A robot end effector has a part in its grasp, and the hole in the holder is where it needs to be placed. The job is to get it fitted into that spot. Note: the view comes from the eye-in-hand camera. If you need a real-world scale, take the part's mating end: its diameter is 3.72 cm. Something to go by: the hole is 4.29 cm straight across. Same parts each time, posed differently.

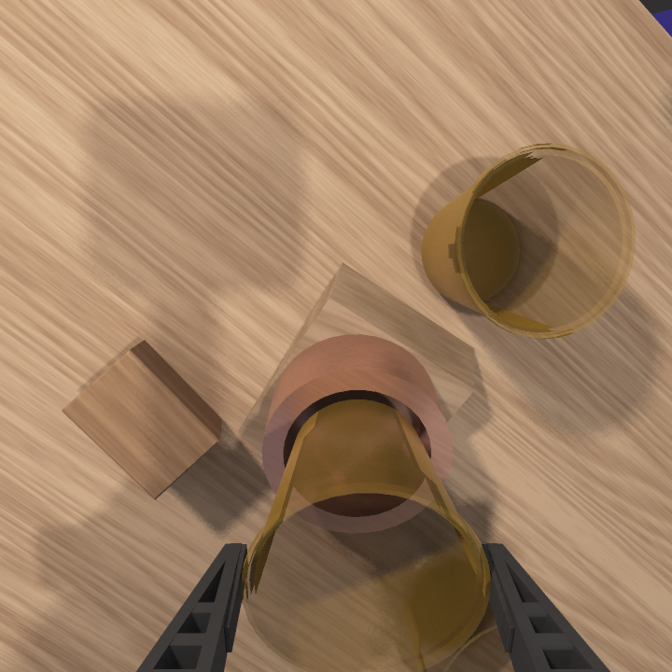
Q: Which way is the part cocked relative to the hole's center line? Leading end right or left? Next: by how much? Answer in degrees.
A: 0°
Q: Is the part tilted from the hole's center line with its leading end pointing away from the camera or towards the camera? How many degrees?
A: 0°
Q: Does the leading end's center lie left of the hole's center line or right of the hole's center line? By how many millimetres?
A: 0 mm
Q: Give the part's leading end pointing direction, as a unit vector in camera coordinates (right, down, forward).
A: [0.00, -0.36, 0.93]
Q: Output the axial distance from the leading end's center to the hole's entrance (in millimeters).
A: 0 mm

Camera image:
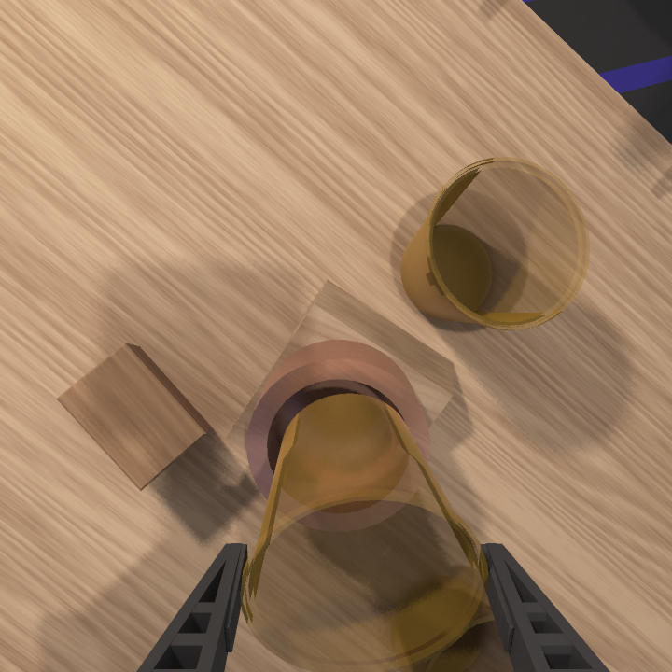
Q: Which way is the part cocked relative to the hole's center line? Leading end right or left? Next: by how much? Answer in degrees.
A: left, 3°
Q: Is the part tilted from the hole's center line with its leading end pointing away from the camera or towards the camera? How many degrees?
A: towards, 13°
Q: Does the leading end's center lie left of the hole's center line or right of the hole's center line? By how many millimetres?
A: right, 2 mm
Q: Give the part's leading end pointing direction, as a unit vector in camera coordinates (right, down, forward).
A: [-0.06, -0.41, 0.91]
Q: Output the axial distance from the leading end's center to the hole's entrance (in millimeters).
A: 7 mm

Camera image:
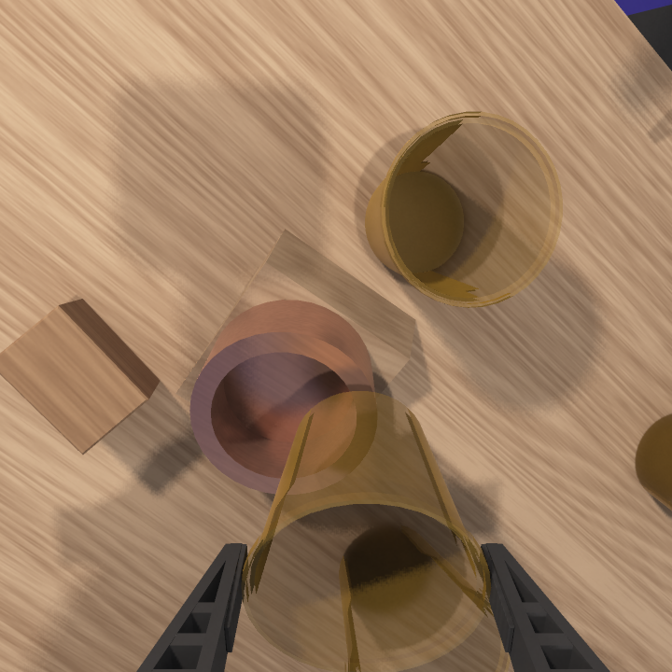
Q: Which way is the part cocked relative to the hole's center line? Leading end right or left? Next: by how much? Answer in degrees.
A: 0°
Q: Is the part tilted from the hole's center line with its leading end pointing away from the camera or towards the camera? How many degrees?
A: towards, 3°
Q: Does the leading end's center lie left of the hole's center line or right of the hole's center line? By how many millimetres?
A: right, 22 mm
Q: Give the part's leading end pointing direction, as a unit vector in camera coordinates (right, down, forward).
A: [0.01, -0.44, 0.90]
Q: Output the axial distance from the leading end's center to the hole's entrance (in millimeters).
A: 6 mm

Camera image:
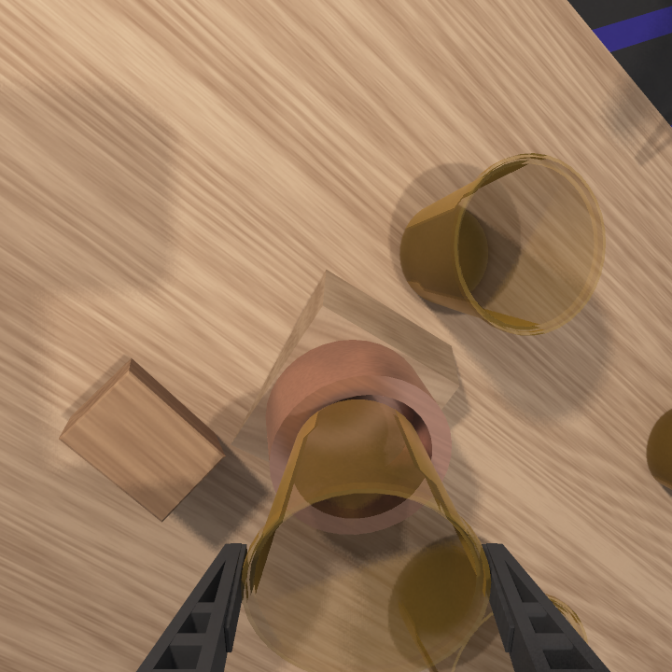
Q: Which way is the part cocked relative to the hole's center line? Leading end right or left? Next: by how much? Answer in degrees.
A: right, 8°
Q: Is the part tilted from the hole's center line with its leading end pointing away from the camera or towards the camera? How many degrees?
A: away, 3°
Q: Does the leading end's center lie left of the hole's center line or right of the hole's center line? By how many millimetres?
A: left, 1 mm
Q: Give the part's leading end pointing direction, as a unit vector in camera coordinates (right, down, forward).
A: [0.00, -0.36, 0.93]
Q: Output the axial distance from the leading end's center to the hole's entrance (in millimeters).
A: 3 mm

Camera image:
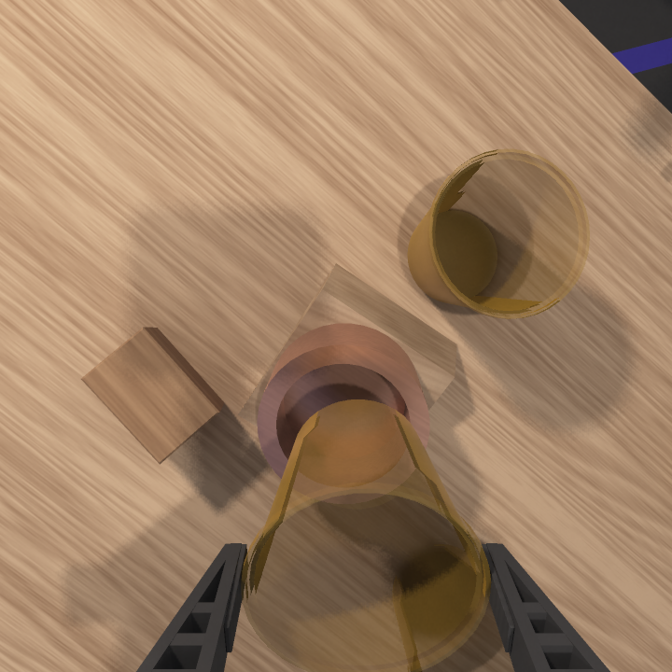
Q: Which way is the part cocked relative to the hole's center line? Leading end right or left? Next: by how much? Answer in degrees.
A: left, 2°
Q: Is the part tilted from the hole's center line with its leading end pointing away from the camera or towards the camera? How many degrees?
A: towards, 6°
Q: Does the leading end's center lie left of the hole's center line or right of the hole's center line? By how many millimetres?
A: right, 4 mm
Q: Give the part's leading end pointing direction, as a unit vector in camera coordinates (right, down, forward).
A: [0.00, -0.36, 0.93]
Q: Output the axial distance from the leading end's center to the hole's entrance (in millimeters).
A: 18 mm

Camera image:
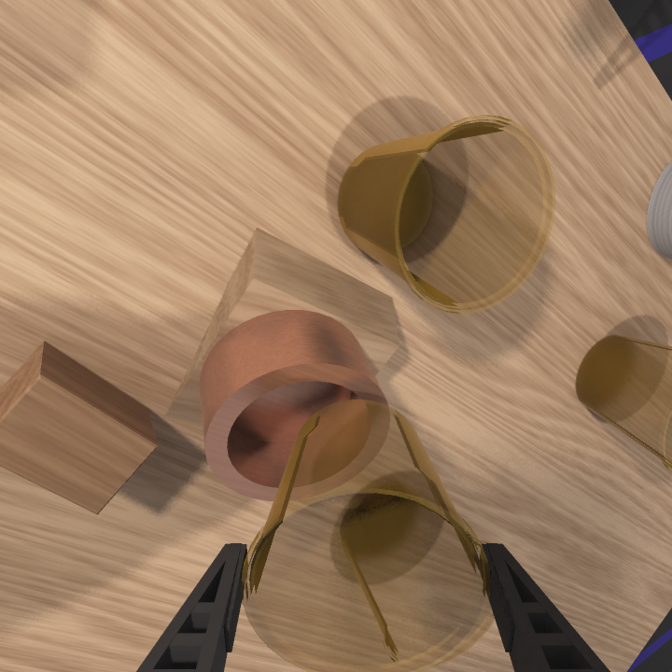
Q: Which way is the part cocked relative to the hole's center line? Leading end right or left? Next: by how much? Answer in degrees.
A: right, 10°
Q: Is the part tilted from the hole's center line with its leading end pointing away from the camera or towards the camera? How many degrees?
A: away, 18°
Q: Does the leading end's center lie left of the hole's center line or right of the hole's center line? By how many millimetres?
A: right, 14 mm
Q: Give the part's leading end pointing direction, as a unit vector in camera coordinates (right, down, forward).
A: [0.00, -0.36, 0.93]
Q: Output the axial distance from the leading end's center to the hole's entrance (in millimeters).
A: 9 mm

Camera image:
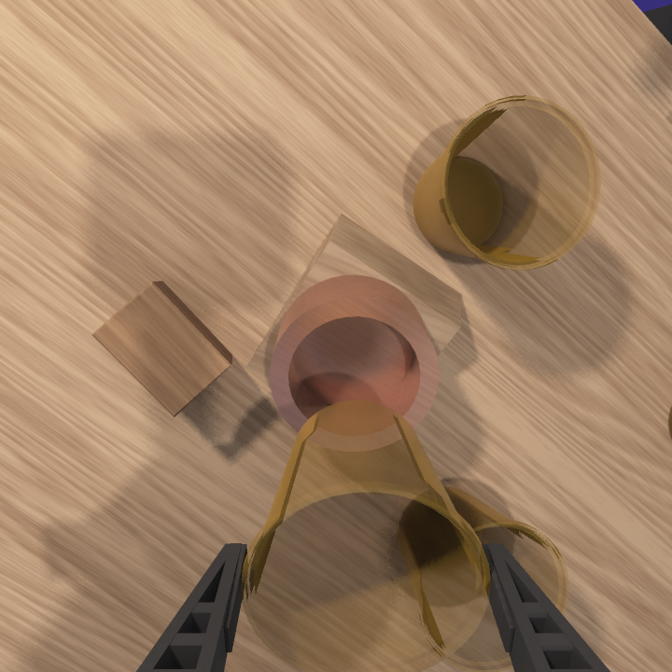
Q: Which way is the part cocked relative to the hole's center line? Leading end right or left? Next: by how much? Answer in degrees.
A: 0°
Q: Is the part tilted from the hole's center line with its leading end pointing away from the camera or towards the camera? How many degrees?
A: 0°
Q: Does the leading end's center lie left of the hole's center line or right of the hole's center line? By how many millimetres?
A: left, 1 mm
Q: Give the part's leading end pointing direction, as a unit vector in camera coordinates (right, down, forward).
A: [0.00, -0.35, 0.94]
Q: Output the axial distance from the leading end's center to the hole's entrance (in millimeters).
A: 26 mm

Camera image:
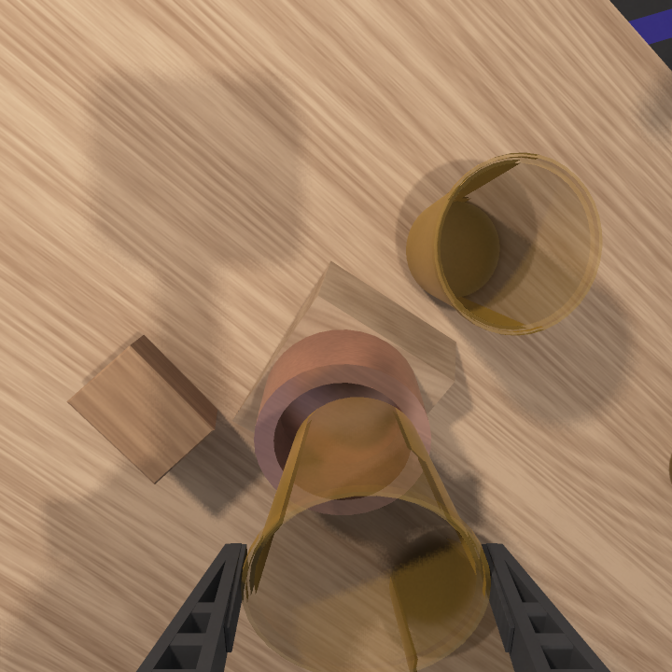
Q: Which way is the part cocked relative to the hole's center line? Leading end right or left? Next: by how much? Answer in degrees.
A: 0°
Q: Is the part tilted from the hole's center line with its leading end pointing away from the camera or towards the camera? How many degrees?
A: 0°
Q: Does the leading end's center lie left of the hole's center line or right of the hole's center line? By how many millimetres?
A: right, 4 mm
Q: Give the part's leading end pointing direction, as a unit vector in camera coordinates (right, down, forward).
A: [0.00, -0.38, 0.92]
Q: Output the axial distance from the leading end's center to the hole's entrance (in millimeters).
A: 12 mm
